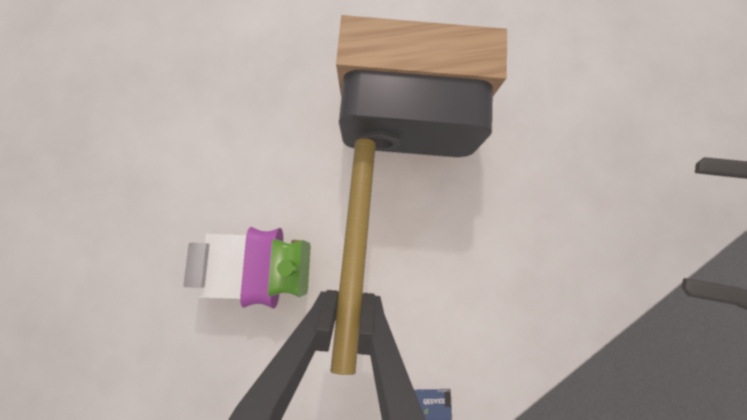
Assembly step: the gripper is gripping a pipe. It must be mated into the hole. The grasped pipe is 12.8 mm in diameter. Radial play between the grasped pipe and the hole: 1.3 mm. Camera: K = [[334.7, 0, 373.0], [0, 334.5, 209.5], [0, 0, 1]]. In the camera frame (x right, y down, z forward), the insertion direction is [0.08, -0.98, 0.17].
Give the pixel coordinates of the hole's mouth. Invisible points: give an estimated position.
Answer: [380, 143]
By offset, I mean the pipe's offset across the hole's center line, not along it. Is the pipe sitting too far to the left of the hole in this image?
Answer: Yes
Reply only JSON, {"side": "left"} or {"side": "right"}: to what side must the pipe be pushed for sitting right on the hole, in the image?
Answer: {"side": "right"}
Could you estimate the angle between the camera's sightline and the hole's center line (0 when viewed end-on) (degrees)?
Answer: 69 degrees
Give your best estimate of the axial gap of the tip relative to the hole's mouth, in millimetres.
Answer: 1.1 mm
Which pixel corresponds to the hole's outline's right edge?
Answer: [392, 144]
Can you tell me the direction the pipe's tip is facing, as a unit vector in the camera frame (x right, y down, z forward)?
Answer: [0.08, -0.95, 0.31]
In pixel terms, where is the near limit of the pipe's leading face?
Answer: [365, 138]
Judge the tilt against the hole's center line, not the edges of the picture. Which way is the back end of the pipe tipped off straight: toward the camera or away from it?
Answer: The back end is tipped toward the camera.
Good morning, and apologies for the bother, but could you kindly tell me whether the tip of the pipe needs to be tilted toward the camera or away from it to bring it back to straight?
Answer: Toward
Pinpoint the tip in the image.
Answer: [365, 143]
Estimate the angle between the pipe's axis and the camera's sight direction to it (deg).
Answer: 61 degrees
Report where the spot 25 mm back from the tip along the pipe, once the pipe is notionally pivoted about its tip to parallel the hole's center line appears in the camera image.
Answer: [361, 183]
